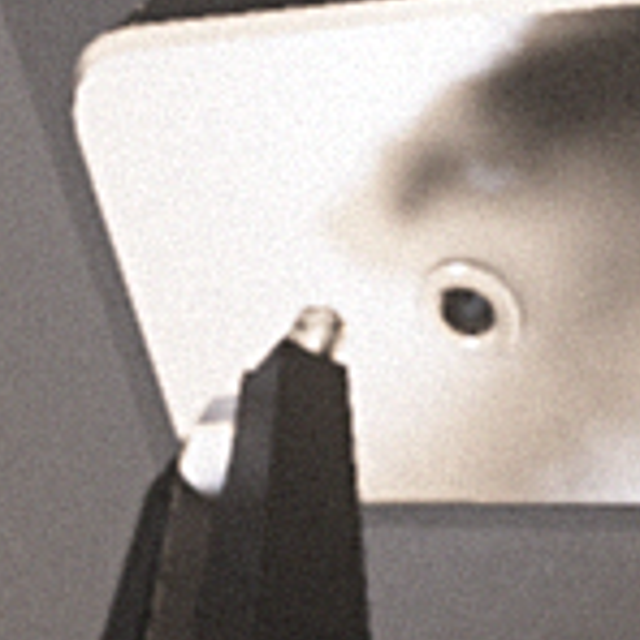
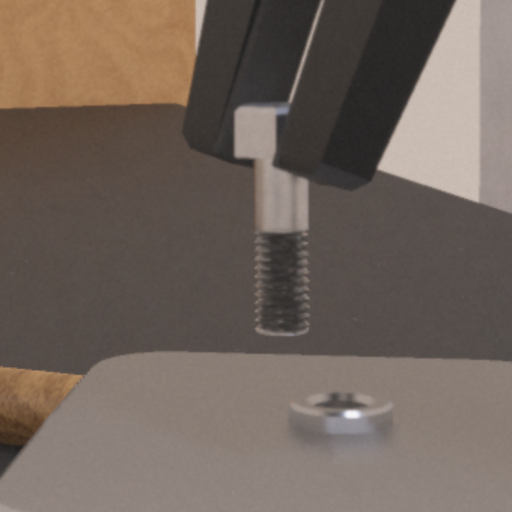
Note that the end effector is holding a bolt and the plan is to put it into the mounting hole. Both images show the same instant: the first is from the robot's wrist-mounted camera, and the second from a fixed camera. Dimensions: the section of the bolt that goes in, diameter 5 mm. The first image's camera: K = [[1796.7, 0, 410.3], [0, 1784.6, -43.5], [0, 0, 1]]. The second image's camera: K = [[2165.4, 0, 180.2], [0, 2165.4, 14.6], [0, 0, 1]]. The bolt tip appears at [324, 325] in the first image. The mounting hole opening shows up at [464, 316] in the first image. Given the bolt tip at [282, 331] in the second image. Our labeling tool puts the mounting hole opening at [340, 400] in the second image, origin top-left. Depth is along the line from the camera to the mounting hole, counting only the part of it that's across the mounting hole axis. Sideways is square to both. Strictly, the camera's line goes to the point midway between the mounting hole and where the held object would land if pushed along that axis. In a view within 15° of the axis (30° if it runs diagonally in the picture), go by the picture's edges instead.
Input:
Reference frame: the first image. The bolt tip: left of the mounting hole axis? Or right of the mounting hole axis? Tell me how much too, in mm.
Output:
Left, 10 mm
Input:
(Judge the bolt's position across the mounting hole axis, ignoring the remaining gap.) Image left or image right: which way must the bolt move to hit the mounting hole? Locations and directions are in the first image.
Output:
Image right
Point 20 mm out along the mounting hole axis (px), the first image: [386, 455]
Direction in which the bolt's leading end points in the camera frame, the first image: [0.30, -0.36, 0.88]
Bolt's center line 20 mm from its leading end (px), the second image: [280, 110]
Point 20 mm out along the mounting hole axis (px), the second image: [341, 189]
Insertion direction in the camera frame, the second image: [0.00, 1.00, 0.06]
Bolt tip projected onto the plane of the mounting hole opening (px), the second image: [282, 422]
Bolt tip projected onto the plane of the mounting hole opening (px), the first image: [359, 274]
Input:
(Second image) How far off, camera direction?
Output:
9 mm too close to the camera.
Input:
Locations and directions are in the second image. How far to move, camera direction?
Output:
9 mm away from the camera.
